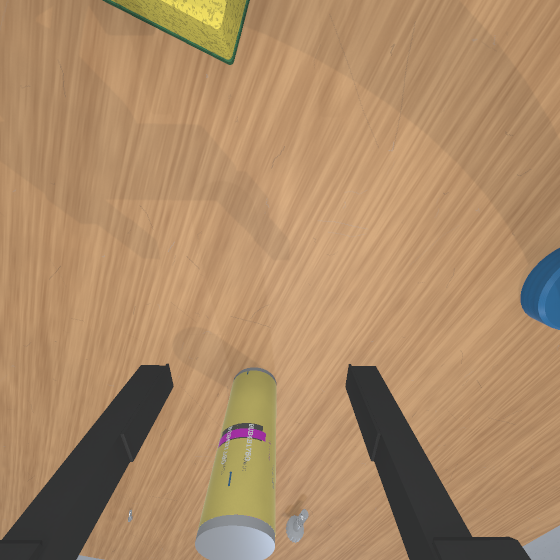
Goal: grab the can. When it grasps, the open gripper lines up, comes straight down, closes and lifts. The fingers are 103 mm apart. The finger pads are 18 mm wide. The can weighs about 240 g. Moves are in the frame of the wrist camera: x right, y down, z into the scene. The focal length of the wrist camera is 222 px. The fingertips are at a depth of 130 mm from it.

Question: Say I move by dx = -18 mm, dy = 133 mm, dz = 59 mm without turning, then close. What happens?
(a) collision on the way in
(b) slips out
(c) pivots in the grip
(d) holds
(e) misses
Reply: b

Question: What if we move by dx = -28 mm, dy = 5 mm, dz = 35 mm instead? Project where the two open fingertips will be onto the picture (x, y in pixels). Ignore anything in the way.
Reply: [157, 361] and [295, 361]

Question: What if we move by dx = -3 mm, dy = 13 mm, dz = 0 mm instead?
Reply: [165, 396] and [340, 396]

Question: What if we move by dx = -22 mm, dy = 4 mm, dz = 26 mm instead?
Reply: [158, 364] and [304, 364]

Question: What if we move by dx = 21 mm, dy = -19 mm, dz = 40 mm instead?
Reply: [224, 327] and [358, 328]

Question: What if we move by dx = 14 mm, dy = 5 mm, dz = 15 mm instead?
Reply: [203, 373] and [360, 373]

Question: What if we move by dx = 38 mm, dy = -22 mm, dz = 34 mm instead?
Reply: [244, 325] and [383, 326]

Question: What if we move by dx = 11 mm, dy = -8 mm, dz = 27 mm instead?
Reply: [205, 347] and [350, 347]

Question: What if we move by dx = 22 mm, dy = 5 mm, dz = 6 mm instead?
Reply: [212, 378] and [379, 379]
